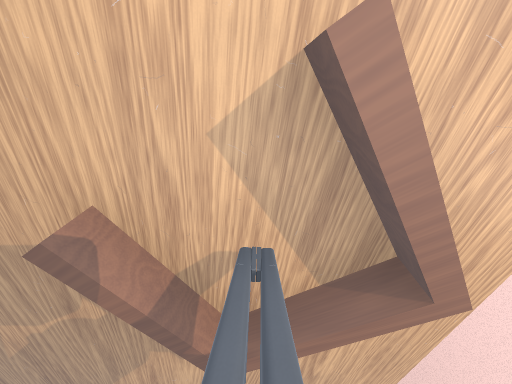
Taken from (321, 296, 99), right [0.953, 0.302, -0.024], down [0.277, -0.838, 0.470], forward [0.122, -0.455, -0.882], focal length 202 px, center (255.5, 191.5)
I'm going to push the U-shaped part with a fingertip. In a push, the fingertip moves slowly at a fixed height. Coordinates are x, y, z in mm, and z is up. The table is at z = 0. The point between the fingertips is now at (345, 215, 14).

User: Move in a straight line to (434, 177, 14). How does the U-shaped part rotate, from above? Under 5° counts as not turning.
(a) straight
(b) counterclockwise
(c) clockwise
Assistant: a

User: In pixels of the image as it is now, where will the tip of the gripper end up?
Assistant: (359, 320)

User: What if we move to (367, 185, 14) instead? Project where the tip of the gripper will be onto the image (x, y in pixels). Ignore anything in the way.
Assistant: (275, 293)

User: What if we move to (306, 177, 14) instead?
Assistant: (178, 279)
